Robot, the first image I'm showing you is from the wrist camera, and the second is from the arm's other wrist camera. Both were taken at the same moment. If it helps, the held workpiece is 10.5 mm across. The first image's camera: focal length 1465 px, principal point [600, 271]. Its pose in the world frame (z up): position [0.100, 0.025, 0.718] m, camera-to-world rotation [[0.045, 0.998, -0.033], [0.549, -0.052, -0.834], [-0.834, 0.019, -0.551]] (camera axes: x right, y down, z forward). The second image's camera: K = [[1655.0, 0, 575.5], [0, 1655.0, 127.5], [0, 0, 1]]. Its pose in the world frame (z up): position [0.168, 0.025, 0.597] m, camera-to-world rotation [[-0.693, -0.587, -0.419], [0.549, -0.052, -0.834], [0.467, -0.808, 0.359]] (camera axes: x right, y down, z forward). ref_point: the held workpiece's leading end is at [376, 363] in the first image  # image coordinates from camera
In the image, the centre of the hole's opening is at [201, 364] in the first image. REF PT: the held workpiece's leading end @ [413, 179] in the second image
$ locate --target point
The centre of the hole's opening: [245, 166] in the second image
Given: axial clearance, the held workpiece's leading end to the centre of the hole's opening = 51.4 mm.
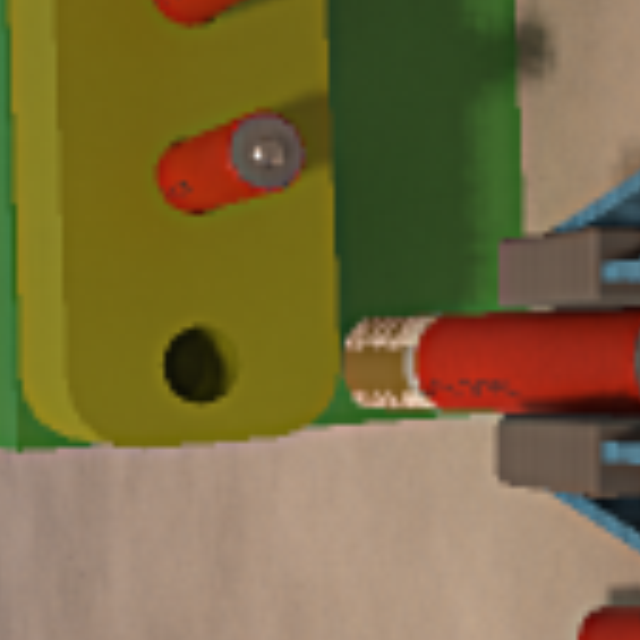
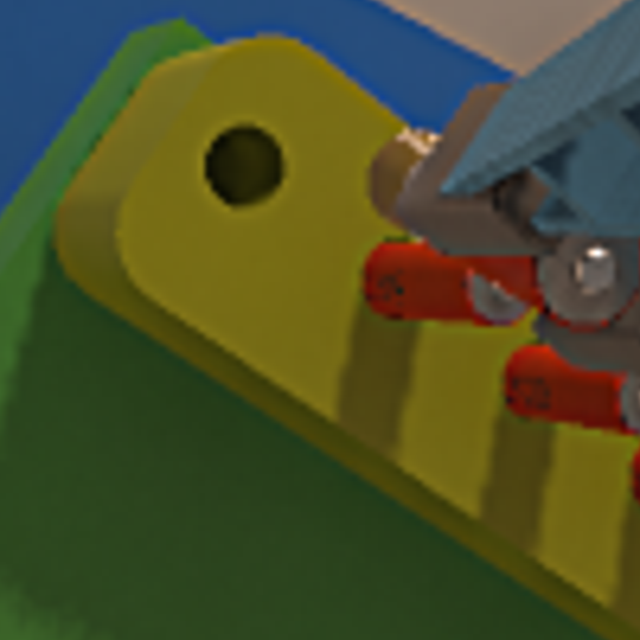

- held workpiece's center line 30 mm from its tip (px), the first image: [563, 361]
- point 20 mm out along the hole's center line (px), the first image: [250, 364]
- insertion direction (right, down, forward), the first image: [-0.55, 0.05, 0.83]
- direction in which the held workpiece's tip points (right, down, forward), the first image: [-0.73, 0.05, 0.68]
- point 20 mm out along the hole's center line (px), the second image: [308, 161]
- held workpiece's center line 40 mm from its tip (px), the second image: [571, 257]
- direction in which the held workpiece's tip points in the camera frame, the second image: [-0.42, -0.14, 0.90]
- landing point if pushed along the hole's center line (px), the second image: [230, 189]
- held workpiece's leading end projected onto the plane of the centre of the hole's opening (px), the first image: [226, 363]

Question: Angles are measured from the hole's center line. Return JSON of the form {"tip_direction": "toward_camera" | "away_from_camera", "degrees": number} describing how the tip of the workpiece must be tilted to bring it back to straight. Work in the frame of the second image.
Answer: {"tip_direction": "toward_camera", "degrees": 9.1}

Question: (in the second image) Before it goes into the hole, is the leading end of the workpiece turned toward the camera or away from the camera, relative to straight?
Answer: away

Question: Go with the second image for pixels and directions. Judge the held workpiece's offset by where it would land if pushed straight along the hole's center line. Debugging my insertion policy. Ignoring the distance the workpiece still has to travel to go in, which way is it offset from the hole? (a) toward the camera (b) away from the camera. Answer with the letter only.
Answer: a

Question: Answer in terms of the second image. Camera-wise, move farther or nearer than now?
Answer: Farther

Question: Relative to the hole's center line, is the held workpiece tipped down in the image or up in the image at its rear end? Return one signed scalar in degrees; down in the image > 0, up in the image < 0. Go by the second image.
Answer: 10.4

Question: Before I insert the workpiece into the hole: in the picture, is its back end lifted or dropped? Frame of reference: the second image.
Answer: Dropped
